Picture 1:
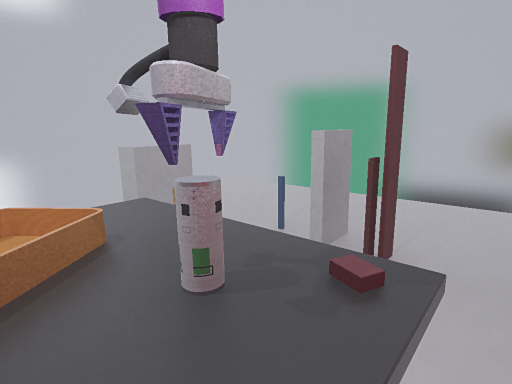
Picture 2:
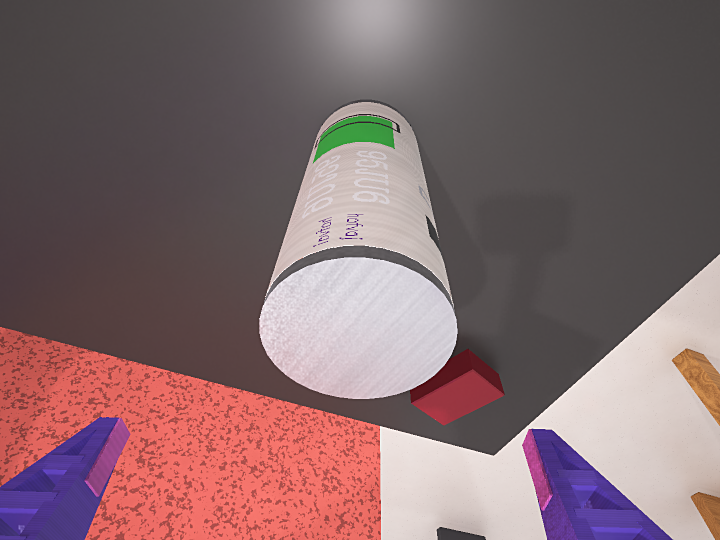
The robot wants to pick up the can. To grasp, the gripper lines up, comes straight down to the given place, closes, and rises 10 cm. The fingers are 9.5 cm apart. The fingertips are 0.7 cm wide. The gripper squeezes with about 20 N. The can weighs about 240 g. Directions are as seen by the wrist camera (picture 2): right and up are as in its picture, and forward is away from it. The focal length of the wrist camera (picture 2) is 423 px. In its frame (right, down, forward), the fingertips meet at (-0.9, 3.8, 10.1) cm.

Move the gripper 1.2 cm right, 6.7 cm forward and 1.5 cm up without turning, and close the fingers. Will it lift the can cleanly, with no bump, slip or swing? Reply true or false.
false

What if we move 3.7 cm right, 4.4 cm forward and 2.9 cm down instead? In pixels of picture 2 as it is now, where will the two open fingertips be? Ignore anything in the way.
(303, 462) and (582, 470)

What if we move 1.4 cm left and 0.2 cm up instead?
(68, 416) and (465, 426)

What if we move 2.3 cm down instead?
(126, 520) and (525, 533)
